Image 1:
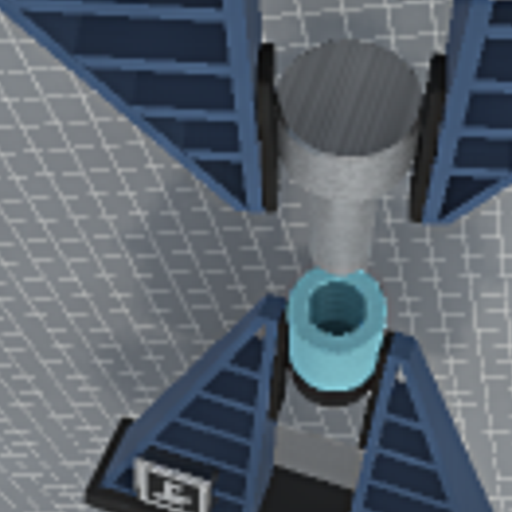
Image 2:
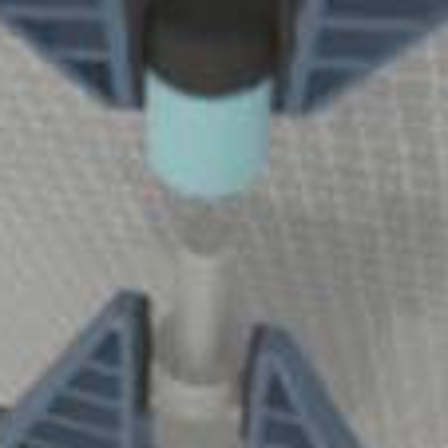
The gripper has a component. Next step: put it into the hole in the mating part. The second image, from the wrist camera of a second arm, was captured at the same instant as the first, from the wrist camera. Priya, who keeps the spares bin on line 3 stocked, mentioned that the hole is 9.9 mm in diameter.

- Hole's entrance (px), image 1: (337, 307)
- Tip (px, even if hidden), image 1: (340, 248)
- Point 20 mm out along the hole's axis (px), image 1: (340, 255)
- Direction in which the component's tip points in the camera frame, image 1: [0.00, 0.50, 0.87]
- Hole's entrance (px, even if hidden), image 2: (206, 151)
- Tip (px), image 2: (205, 235)
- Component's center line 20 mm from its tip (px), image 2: (202, 308)
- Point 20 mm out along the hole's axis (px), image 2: (203, 237)
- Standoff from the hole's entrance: 2.0 cm
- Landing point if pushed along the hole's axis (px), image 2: (209, 147)
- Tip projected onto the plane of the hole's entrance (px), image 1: (336, 302)

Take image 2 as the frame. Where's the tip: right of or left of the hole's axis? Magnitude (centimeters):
0.0 cm
